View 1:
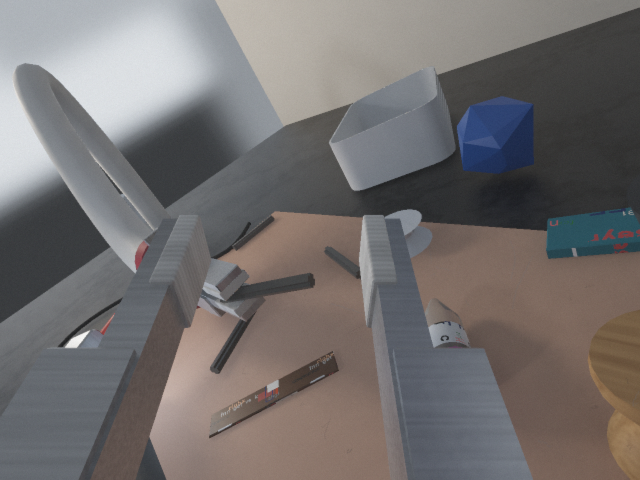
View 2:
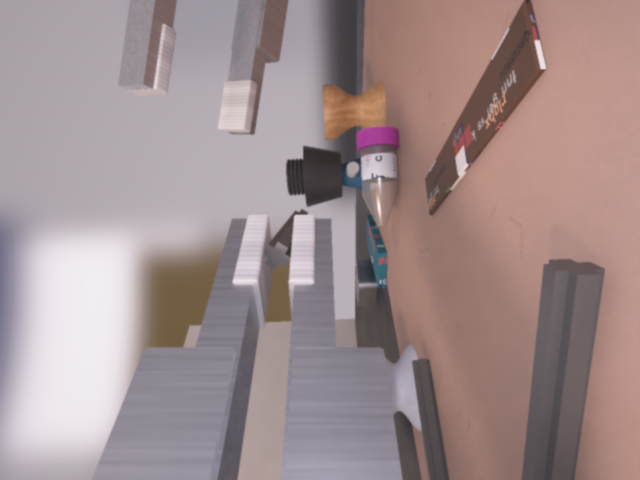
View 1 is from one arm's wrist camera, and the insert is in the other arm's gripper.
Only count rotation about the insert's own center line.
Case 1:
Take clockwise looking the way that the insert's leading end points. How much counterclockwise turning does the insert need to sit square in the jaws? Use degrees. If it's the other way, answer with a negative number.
+30.4
